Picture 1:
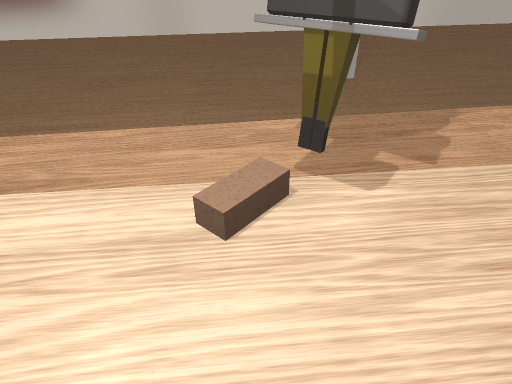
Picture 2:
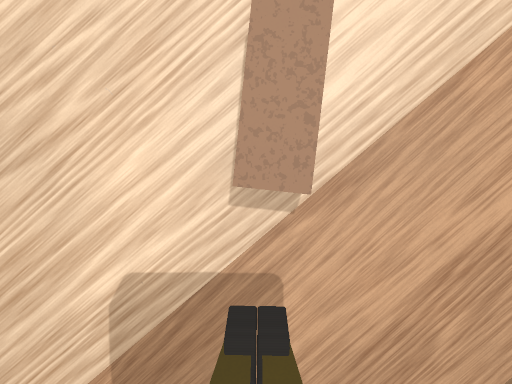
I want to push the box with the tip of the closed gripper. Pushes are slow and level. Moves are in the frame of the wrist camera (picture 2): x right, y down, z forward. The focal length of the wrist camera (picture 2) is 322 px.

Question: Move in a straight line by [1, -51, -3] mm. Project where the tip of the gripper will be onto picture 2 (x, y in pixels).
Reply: [261, 176]

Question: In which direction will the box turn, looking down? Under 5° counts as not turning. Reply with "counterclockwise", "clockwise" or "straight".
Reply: straight

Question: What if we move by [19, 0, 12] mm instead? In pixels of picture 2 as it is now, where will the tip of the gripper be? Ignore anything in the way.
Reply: [302, 303]

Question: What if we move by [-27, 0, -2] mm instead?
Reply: [184, 316]

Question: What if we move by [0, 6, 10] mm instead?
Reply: [257, 318]

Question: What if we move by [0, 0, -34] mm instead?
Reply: [257, 363]

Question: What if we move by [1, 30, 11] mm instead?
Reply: [258, 377]

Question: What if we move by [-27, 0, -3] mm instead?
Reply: [181, 317]

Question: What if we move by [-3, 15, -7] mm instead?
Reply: [249, 365]
